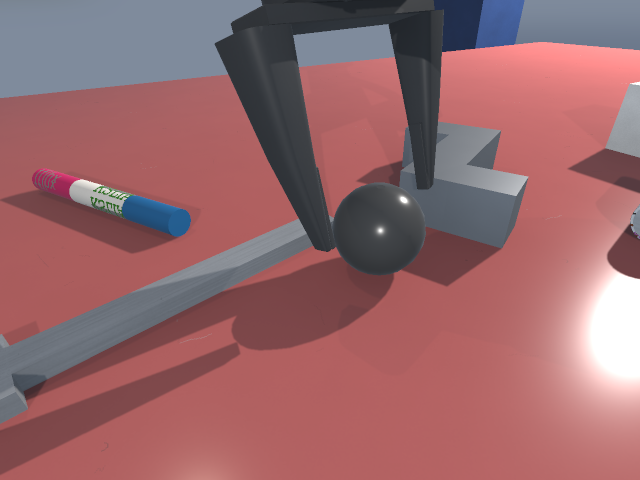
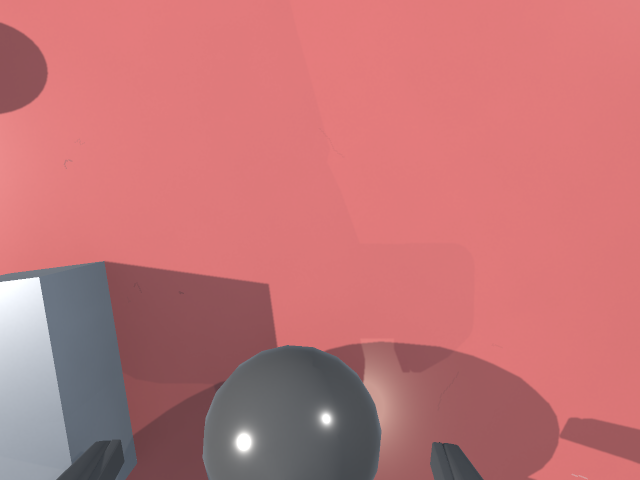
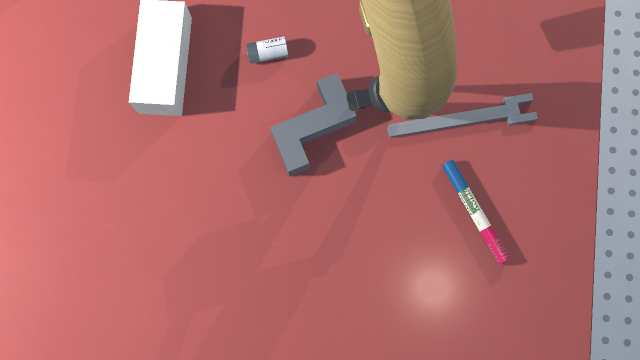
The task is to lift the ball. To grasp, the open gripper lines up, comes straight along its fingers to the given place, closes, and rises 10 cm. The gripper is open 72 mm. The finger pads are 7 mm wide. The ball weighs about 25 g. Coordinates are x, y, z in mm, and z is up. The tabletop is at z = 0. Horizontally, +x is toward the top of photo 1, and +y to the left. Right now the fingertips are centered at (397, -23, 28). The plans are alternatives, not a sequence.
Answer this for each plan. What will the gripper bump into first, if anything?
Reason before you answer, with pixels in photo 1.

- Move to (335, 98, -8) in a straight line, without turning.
Path of the gripper's tip: (382, 214) to (85, 380)
Height above the table: 28 mm to -8 mm
After 21 mm, a finger hits the ball at (395, 206).
Answer: The ball

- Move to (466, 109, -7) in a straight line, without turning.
Path of the gripper's tip: (382, 214) to (168, 216)
Height above the table: 28 mm to -7 mm
After 118 mm, a finger hits the table at (144, 240).
Answer: The table

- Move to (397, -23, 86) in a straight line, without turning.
Path of the gripper's tip: (382, 214) to (390, 81)
Height above the table: 28 mm to 86 mm
Nothing is in the way.
Answer: Nothing

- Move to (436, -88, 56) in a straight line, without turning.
Path of the gripper's tip: (382, 214) to (502, 125)
Height above the table: 28 mm to 56 mm
After 6 mm, a finger hits the Z-shaped steel piece at (430, 177).
Answer: The Z-shaped steel piece
